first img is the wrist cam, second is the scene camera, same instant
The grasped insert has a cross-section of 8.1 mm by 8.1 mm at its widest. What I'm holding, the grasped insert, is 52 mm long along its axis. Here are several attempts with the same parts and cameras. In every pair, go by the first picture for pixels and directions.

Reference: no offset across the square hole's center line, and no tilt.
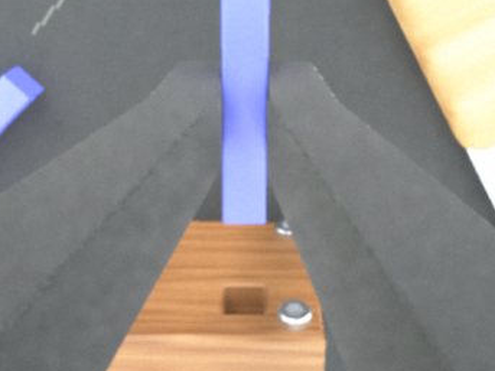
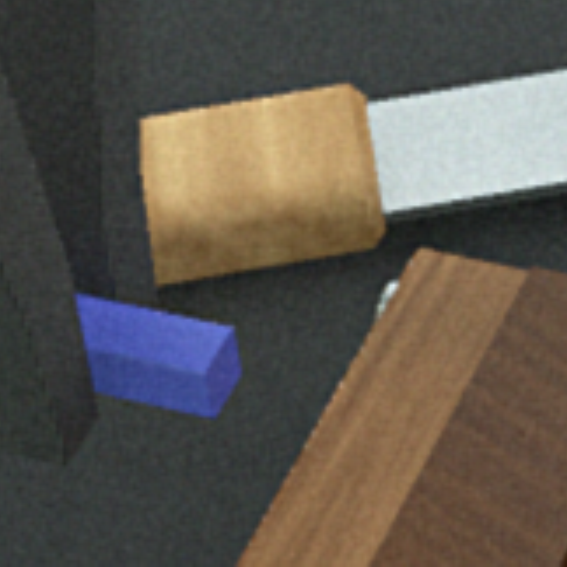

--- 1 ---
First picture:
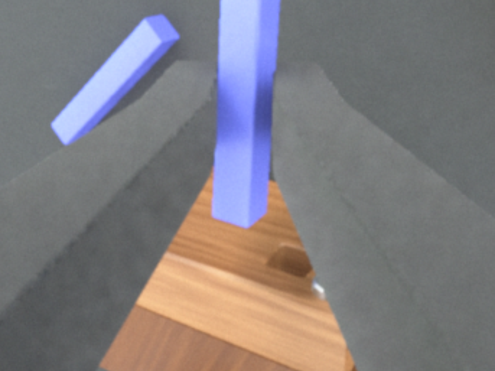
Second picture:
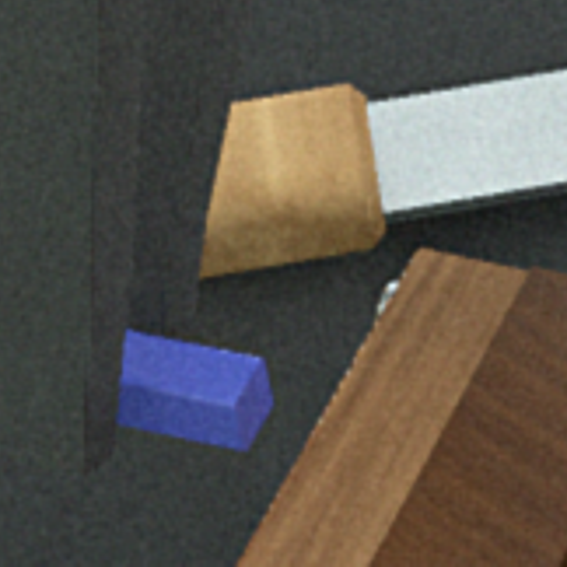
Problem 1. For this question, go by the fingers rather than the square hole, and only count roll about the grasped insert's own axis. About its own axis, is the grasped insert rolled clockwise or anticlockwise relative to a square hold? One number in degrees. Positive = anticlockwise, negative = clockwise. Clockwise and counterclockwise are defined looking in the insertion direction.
-29
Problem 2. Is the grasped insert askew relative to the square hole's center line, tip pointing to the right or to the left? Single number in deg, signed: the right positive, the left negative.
-1
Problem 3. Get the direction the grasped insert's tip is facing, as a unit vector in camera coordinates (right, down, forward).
[-0.06, 0.97, 0.22]

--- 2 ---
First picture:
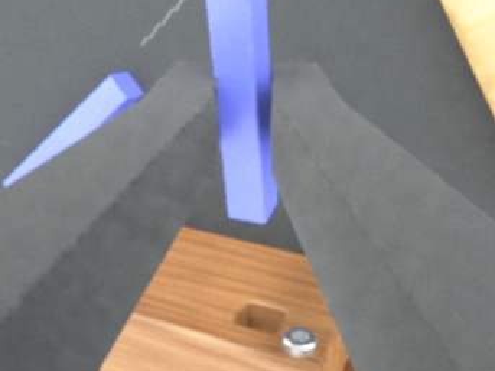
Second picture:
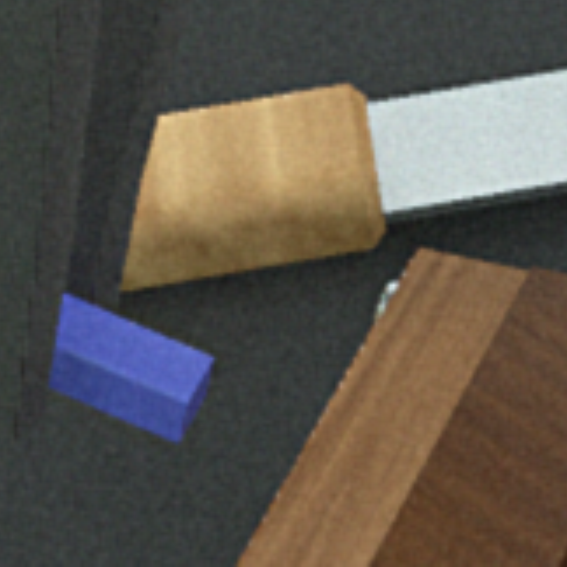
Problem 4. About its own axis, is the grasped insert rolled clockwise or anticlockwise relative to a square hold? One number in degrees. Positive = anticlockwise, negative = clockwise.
-20
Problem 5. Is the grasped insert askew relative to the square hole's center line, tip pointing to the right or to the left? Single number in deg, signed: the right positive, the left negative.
7
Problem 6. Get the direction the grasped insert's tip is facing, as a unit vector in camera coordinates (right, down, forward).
[0.06, 0.92, 0.40]

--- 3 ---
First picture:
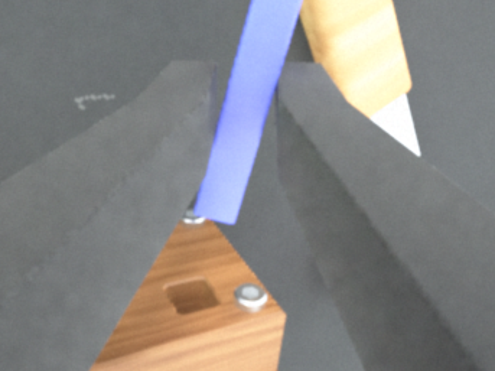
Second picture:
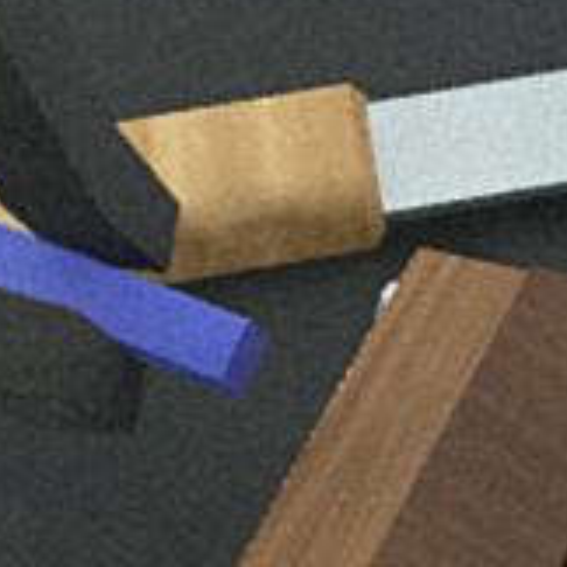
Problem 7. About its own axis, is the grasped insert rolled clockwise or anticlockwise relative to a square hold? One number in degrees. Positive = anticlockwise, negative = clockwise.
0
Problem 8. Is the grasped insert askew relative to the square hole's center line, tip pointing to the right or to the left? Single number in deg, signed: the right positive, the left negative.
-8
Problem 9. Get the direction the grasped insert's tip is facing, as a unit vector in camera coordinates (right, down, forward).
[-0.27, 0.92, 0.28]
